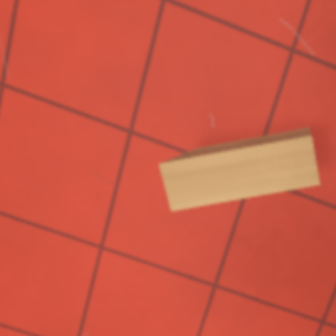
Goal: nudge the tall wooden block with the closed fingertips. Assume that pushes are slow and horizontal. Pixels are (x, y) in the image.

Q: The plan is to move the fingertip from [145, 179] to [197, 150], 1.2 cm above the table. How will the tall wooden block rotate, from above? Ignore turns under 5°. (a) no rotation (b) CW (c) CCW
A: b
